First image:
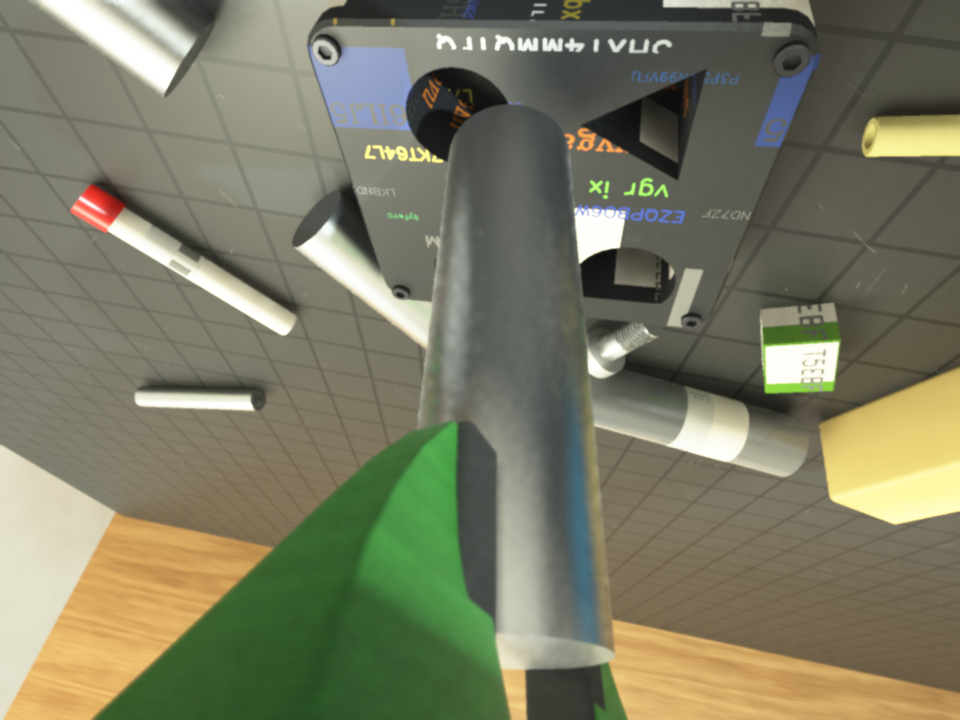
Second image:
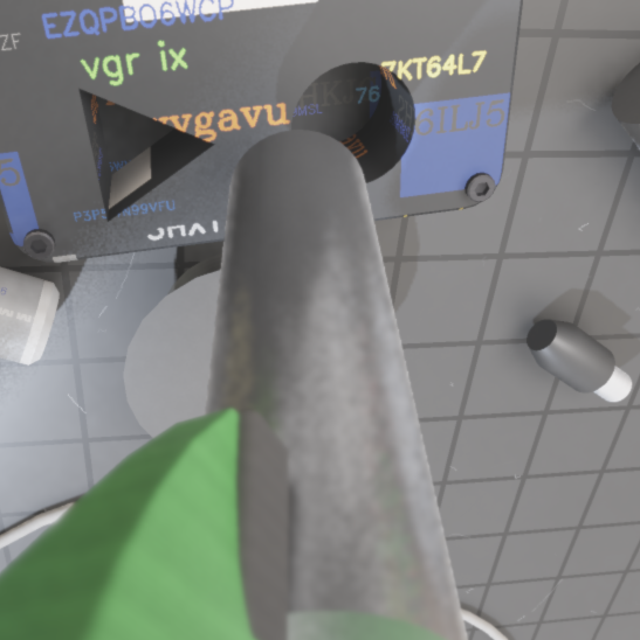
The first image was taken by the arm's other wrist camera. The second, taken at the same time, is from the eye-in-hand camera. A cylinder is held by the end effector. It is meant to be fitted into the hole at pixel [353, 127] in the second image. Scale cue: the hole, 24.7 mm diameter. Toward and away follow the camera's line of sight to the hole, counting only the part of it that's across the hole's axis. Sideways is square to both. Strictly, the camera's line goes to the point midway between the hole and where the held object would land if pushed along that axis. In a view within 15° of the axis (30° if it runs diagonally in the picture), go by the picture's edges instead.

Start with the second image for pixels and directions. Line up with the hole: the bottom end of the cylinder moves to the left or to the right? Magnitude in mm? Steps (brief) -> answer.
Tip at [297, 194], hole at [353, 127]
Gap along the axis ≈ 18.2 mm
Pushed straight in, it lands at [281, 156]
Its miss has a component of 77.7 px to the left
Scale that way ≈ 5.23 px/mm
Offset = 77.7 / 5.23 = 14.9 mm
Answer: Right, 14.9 mm
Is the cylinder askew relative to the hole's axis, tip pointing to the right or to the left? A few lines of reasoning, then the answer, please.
Tip at [297, 194]
50 mm back along its center line: [307, 385]
If it were straight, that would be at [371, 365]
The difference has a component of 65.0 px to the left
At about 8.36 px/mm, that's 65.0 / 8.36 = 7.8 mm
Its tail end leans asin(7.8 / 50) = 9° that way, so its tip points to the right
Answer: Right
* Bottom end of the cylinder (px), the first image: [509, 160]
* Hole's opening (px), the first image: [459, 120]
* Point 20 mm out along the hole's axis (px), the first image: [438, 179]
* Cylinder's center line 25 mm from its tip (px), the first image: [507, 249]
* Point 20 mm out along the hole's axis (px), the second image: [381, 165]
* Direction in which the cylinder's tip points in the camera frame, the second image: [0.01, -0.60, 0.80]
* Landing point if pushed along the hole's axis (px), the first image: [522, 105]
